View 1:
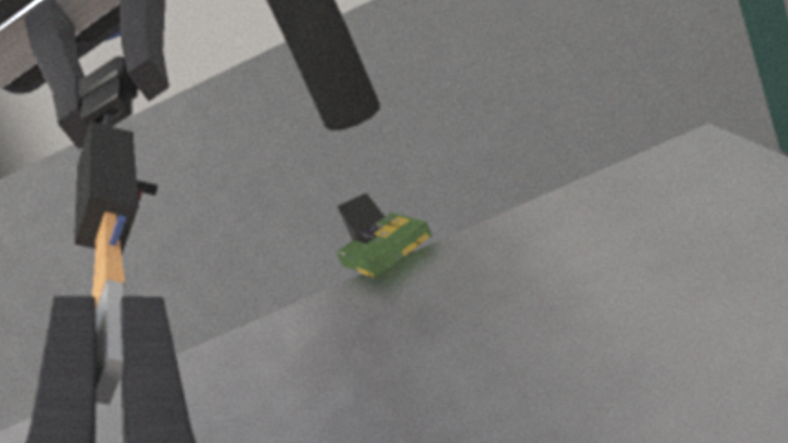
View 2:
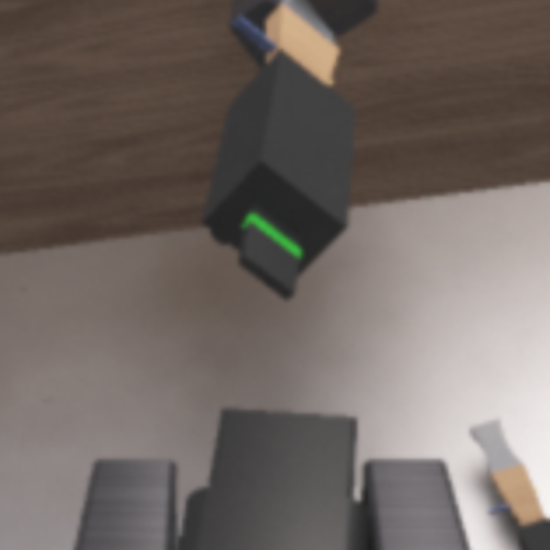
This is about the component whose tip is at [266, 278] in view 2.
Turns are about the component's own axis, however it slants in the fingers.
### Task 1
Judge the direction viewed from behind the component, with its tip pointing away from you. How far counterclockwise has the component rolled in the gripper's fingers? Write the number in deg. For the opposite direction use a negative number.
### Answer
-14
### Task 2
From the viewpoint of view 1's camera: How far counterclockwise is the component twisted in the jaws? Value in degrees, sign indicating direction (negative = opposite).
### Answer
-14
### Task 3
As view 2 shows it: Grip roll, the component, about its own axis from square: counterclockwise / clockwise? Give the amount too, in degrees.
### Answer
Counterclockwise, 14 degrees
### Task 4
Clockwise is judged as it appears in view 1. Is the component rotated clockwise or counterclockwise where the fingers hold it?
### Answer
Clockwise
